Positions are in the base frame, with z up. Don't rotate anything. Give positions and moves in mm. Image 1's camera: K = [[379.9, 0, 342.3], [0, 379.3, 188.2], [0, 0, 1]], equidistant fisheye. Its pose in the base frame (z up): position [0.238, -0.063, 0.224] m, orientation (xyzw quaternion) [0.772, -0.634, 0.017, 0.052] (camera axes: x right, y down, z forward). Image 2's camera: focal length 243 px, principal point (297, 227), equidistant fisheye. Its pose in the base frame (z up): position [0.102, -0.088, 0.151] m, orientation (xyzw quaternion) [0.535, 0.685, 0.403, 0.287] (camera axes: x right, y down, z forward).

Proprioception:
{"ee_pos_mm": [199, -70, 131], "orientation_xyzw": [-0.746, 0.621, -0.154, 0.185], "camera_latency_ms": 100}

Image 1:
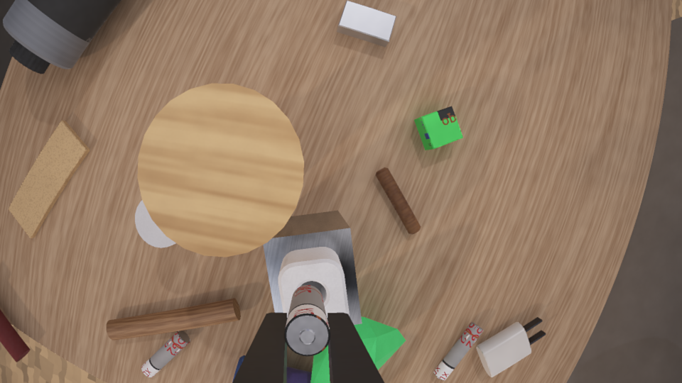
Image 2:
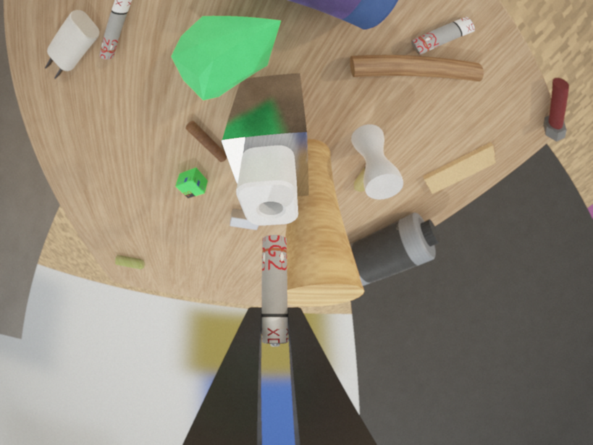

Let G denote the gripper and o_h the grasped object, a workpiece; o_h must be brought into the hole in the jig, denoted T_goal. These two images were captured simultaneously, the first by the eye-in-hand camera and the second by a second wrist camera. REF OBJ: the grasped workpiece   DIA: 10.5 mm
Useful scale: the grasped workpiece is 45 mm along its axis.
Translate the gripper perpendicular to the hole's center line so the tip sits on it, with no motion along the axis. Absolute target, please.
[196, -72, 131]
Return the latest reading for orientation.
[-0.746, 0.621, -0.154, 0.185]
